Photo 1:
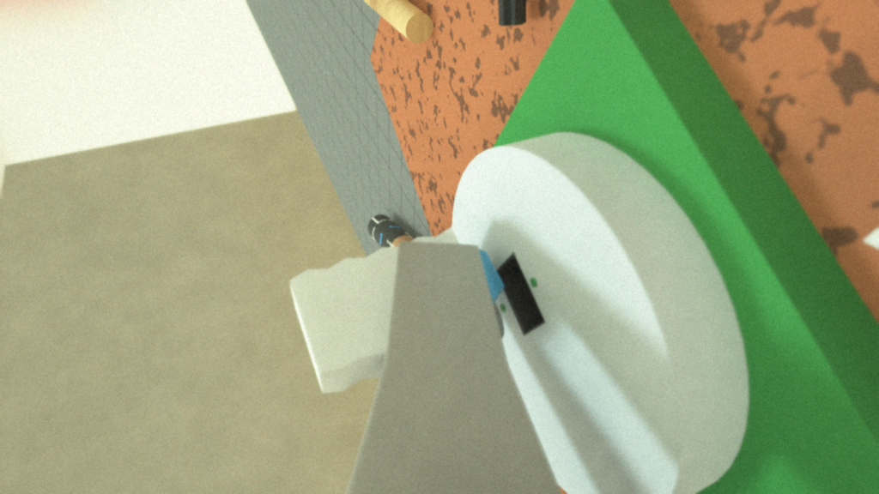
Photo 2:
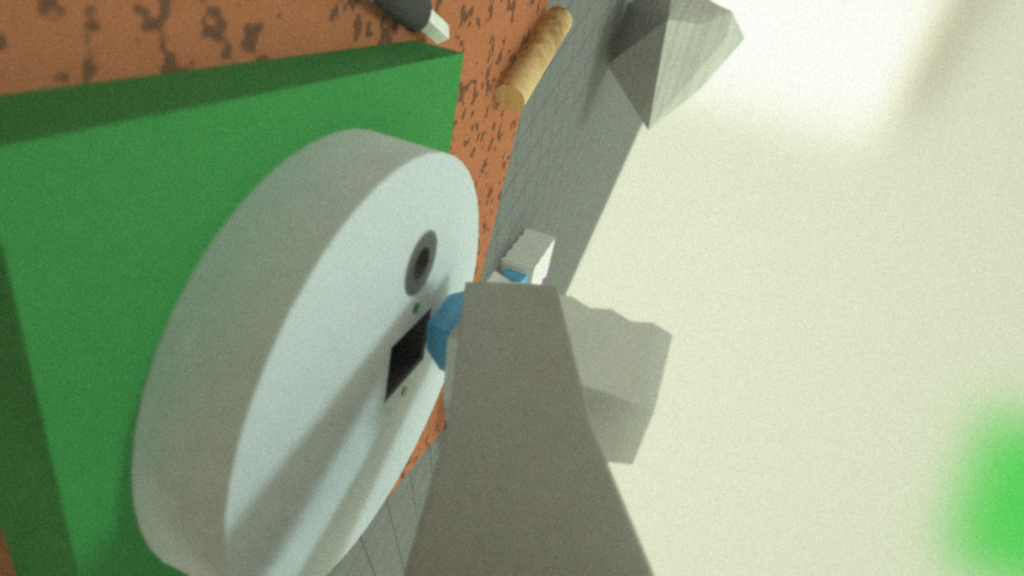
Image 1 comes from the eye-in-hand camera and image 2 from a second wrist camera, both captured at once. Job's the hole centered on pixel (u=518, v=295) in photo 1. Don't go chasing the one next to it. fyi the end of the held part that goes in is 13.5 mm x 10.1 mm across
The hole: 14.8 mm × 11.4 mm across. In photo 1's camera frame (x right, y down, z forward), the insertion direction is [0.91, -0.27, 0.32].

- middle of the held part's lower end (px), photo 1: (491, 275)
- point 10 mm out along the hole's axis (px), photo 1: (477, 309)
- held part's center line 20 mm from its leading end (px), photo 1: (408, 303)
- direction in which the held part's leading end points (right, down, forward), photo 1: [0.91, -0.28, 0.31]
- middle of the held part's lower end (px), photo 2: (437, 321)
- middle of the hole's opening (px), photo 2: (408, 353)
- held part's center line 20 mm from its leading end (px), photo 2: (536, 356)
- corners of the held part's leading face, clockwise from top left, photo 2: (448, 294), (446, 320), (426, 348), (427, 322)
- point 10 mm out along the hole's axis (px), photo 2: (457, 372)
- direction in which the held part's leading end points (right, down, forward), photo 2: [-0.93, -0.31, 0.21]
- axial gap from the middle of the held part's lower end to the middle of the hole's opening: 2 mm
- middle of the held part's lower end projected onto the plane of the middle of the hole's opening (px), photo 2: (427, 317)
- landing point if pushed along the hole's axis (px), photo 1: (499, 272)
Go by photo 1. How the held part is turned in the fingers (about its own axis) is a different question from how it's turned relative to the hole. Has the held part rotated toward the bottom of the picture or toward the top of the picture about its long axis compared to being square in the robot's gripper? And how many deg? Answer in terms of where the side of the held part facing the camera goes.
11° down
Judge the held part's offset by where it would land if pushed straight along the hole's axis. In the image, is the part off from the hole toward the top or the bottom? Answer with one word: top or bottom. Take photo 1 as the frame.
top
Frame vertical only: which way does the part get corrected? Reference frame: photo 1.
Toward the bottom
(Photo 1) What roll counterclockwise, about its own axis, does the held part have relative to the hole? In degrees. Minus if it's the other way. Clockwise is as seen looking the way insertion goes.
9
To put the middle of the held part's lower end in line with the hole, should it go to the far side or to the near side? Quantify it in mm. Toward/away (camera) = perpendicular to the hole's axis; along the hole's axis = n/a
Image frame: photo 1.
5 mm to the near side
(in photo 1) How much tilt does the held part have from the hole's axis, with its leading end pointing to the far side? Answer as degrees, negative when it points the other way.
-1
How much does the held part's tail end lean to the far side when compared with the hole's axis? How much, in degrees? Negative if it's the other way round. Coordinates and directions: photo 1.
1
